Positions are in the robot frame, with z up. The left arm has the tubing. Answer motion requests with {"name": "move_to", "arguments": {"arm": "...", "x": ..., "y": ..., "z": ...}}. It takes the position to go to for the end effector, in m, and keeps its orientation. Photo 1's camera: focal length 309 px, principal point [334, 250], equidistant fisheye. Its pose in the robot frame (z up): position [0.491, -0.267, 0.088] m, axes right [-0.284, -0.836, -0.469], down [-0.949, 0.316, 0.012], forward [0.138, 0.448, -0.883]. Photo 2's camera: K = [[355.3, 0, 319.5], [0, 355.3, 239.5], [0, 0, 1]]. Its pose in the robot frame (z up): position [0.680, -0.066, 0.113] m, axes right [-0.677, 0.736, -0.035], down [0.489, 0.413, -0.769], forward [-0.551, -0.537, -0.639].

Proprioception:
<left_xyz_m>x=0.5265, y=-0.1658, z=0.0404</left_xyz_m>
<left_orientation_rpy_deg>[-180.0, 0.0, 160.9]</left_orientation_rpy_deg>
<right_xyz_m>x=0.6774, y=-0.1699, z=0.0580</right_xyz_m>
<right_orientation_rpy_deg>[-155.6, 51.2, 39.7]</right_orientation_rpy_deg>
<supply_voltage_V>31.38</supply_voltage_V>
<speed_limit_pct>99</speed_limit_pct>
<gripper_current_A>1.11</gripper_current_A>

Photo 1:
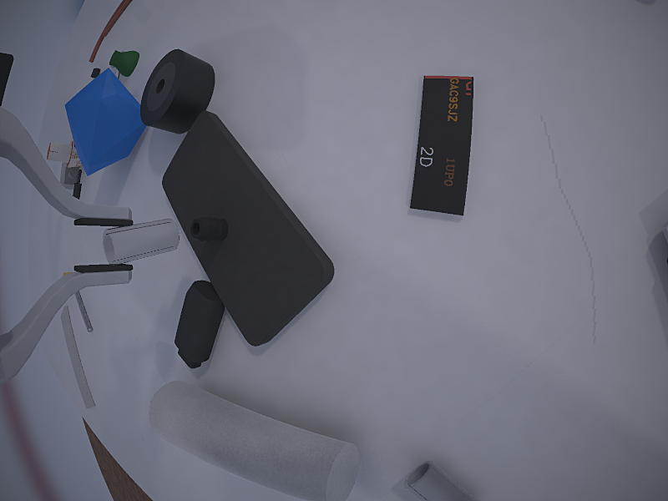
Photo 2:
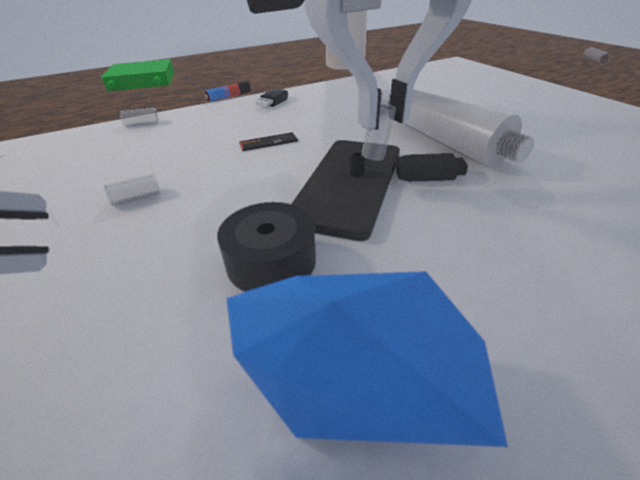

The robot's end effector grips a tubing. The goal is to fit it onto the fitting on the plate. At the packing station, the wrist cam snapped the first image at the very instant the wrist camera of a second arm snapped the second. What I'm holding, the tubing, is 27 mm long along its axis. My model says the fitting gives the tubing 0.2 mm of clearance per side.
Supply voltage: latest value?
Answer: 31.38 V
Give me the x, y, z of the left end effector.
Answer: x=0.5265, y=-0.1658, z=0.0404
